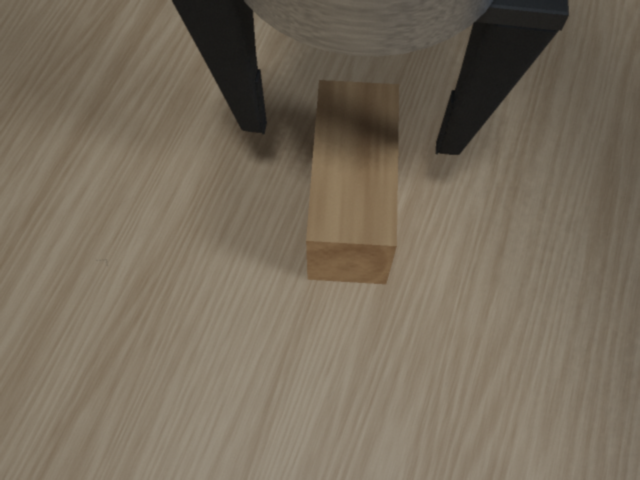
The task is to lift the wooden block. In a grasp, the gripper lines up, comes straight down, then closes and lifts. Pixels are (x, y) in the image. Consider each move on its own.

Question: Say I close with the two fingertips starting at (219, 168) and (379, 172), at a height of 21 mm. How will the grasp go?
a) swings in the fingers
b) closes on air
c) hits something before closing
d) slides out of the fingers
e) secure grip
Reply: c

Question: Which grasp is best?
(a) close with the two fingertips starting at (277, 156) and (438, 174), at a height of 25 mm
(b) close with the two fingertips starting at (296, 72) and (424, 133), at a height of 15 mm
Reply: (a)

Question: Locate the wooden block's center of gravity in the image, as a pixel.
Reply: (352, 182)

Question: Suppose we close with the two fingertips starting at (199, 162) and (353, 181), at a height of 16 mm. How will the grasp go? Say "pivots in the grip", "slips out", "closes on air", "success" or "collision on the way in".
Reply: collision on the way in

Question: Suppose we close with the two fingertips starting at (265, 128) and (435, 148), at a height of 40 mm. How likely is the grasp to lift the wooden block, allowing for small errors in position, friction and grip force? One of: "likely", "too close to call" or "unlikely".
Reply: unlikely

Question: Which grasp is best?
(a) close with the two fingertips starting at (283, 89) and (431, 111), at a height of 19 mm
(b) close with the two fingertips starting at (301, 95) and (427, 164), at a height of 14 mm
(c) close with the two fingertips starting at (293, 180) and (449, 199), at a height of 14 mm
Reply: (c)

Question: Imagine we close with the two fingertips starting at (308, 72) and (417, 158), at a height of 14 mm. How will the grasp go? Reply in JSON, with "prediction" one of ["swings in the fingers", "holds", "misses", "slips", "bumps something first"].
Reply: {"prediction": "slips"}

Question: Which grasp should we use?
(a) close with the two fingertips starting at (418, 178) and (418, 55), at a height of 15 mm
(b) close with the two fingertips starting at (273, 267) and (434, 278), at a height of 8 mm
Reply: (b)
